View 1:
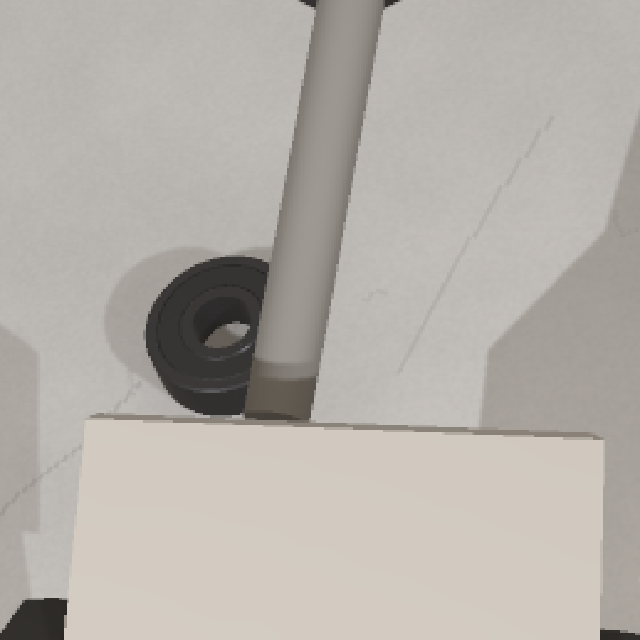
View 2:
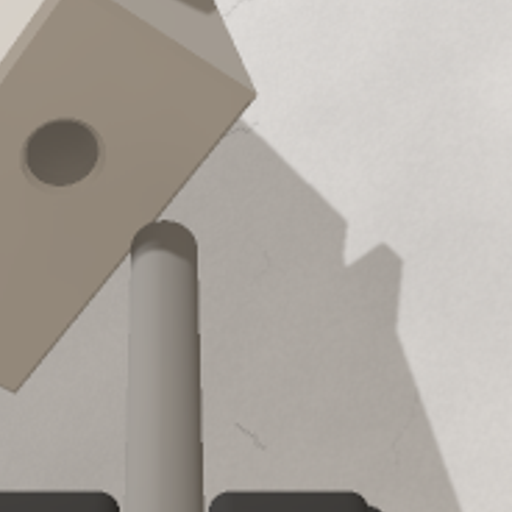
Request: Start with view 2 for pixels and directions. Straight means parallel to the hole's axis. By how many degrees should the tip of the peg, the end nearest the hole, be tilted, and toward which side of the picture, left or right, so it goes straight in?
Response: 10° to the left

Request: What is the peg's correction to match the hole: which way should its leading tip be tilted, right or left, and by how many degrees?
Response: Left, 10 degrees

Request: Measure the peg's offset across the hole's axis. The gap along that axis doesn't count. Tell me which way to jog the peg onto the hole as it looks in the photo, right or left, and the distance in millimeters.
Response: Left, 6 millimeters

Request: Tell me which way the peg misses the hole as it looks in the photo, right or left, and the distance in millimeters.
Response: Right, 6 millimeters

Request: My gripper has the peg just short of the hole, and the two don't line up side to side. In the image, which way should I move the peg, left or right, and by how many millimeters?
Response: Left, 6 mm

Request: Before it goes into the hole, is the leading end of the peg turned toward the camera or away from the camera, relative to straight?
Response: away

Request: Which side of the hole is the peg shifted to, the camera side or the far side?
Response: The far side, 7 mm.

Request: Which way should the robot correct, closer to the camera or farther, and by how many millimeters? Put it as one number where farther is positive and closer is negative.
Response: -7 mm
